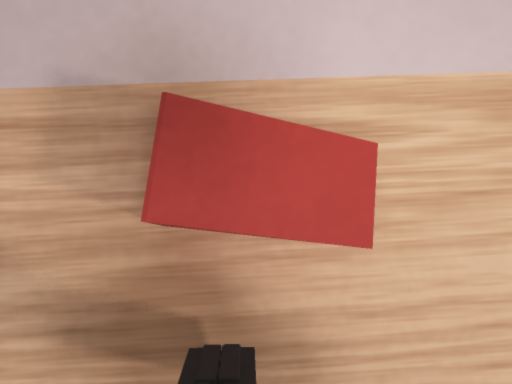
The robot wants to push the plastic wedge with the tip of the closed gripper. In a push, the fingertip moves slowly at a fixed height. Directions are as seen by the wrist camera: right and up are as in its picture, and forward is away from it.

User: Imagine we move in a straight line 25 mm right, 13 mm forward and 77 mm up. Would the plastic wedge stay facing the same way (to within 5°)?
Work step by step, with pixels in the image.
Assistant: The push goes from (222, 367) to (280, 184).
In the image, it goes mostly up.
The center of mass is at (244, 176).
The push's line passes right of the center of mass.
Pushing up, right of the center of mass, turns it counterclockwise.
Answer: No
